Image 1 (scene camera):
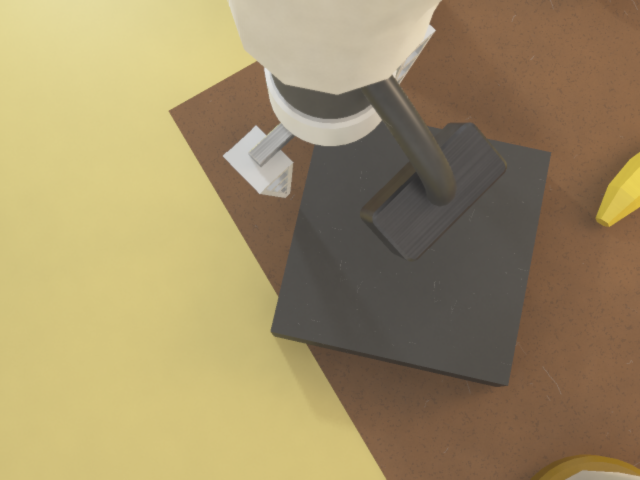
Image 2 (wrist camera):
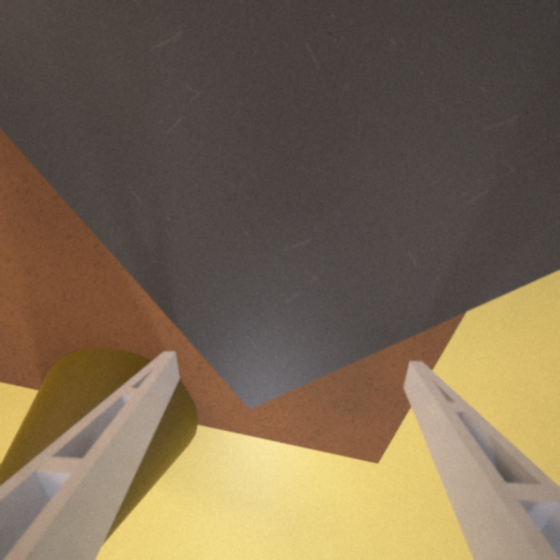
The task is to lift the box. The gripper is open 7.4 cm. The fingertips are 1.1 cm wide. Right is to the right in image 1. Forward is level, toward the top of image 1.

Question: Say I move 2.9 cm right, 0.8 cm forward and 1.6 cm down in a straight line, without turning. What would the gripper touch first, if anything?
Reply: The box
